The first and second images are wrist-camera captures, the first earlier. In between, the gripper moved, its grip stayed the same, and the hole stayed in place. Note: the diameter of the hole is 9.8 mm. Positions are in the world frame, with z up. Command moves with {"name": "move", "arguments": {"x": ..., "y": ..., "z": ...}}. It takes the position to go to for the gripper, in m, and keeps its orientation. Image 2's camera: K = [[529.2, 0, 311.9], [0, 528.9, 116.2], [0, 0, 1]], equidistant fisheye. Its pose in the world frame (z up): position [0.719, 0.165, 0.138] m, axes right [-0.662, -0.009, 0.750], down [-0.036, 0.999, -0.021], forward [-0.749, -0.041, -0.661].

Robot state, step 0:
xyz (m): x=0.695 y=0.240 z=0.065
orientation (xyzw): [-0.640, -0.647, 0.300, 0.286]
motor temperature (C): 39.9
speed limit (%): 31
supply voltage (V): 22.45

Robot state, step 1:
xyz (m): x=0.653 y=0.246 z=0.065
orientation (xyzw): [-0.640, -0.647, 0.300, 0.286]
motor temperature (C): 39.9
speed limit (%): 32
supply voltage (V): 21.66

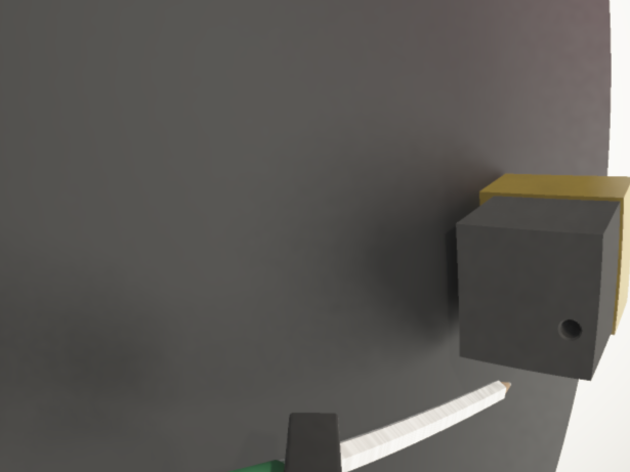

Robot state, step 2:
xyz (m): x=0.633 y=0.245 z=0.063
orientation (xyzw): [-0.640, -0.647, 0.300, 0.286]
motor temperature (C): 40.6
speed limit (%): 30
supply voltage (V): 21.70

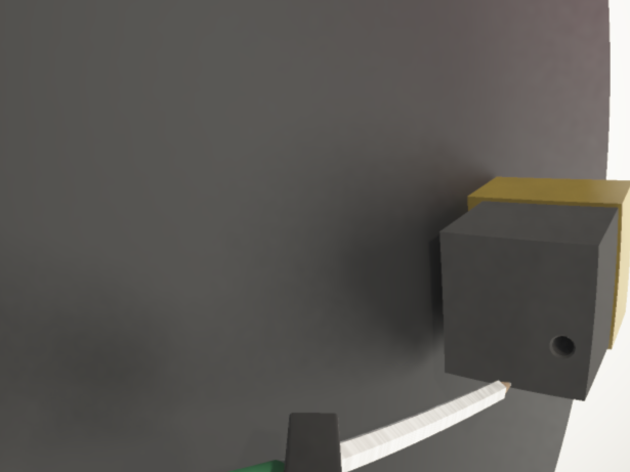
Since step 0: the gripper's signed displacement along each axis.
x=-0.062 y=0.005 z=-0.002
